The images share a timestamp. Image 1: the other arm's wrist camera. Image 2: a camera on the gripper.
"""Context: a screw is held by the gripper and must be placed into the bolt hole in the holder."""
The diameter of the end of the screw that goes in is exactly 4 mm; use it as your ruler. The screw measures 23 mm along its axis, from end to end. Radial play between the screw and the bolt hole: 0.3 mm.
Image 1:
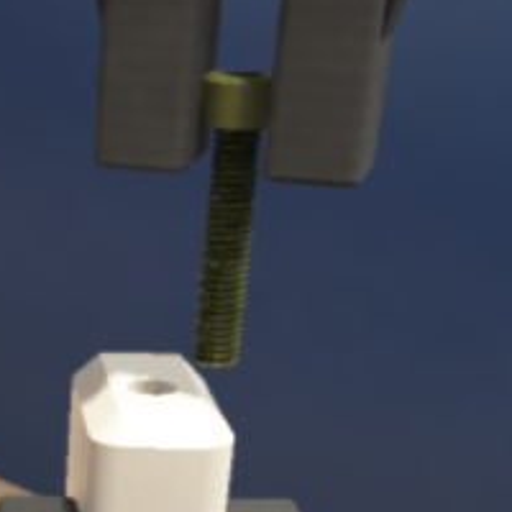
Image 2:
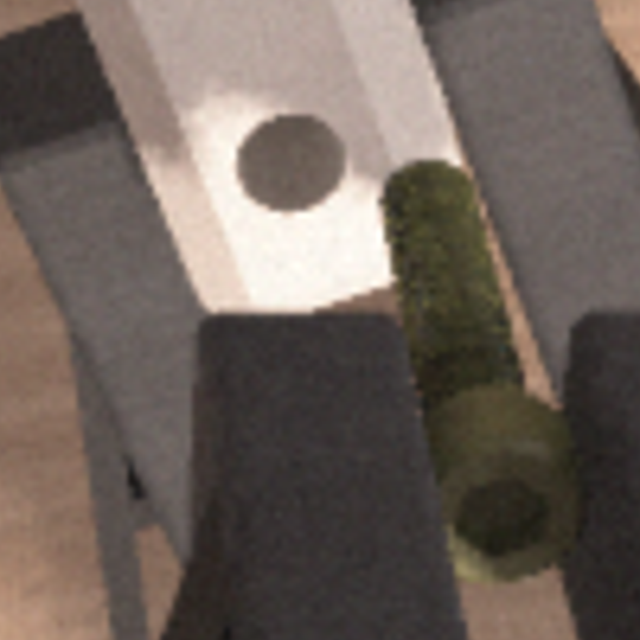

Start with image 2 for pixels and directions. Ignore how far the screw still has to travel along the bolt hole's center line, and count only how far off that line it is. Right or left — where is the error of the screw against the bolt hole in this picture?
Right

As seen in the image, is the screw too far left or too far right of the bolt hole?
Too far right

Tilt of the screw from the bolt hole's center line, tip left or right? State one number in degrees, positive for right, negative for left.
0

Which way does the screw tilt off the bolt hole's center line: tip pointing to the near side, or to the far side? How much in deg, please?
0 deg
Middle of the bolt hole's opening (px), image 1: (152, 387)
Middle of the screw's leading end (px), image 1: (214, 361)
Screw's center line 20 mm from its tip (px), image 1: (239, 116)
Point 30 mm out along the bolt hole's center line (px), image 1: (182, 20)
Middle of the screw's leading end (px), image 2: (426, 199)
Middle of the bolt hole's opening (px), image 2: (290, 163)
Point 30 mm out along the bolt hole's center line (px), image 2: (364, 577)
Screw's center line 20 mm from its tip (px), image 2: (490, 467)
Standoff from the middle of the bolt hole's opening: 3.1 mm
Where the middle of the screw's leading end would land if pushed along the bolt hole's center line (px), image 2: (417, 163)
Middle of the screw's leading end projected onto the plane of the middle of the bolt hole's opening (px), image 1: (211, 395)

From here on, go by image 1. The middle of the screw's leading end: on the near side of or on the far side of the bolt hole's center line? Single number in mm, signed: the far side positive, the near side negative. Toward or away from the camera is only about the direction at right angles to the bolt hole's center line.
-1.0

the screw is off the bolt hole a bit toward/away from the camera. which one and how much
toward, 1.0 mm
